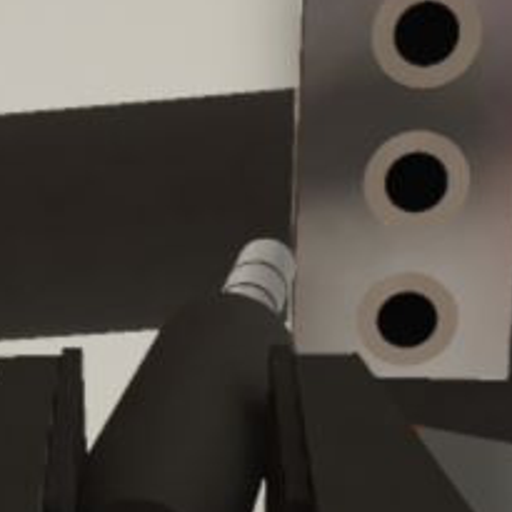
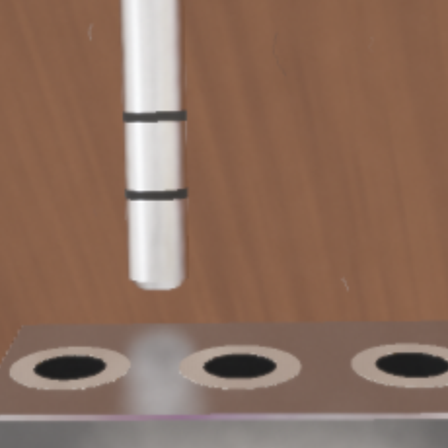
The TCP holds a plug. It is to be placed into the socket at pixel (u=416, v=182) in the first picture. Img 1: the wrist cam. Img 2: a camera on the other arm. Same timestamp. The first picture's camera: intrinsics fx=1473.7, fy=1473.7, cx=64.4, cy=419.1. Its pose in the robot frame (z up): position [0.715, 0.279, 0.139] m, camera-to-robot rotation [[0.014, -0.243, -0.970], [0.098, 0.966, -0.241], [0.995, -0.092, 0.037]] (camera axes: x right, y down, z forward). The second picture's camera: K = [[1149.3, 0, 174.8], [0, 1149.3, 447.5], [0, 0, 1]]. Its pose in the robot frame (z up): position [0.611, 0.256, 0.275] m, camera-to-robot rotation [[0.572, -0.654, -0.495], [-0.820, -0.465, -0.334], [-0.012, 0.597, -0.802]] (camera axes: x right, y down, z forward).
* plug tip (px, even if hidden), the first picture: (267, 264)
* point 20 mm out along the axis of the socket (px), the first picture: (432, 234)
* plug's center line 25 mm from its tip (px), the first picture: (233, 341)
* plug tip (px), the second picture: (158, 285)
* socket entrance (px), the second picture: (239, 366)
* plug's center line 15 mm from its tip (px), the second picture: (155, 136)
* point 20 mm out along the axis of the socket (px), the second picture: (237, 145)
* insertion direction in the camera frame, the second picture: [0.03, 0.91, 0.42]
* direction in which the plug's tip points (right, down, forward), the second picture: [0.02, 0.95, 0.31]
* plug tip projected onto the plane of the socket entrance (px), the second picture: (159, 314)
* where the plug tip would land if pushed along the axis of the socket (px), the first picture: (268, 256)
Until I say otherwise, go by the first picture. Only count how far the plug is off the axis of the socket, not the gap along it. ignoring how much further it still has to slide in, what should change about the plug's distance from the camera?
make it closer
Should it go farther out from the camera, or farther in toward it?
Farther in toward the camera, 6.0 mm.
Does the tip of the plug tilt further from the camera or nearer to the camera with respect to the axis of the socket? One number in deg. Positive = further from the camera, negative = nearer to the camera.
1
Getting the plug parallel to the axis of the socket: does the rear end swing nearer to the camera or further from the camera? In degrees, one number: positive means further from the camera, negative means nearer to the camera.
1
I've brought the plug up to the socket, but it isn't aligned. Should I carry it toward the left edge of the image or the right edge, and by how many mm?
The right edge, 16.9 mm
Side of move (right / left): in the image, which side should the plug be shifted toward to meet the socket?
Right
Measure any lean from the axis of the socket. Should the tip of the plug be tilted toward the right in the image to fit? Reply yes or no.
no
